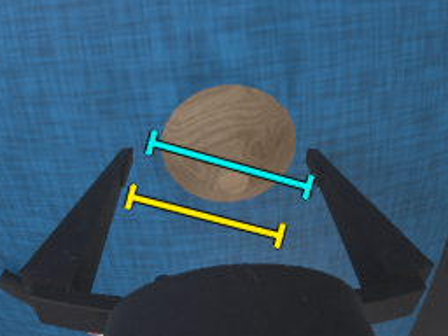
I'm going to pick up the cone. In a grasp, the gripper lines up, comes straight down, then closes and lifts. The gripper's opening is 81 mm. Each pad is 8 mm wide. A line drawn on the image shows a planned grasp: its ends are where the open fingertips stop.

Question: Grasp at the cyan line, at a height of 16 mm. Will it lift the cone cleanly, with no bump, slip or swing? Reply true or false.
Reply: false
